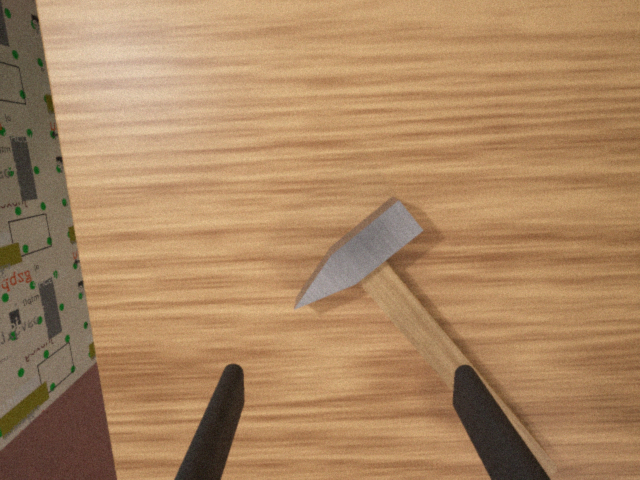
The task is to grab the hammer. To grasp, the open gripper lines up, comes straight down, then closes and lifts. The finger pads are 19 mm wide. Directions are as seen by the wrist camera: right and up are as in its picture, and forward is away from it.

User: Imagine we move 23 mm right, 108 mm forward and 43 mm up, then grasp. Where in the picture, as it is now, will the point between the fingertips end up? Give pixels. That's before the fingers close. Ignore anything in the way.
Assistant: (373, 258)

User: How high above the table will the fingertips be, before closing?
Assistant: 9 mm

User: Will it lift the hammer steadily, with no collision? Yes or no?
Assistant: Yes
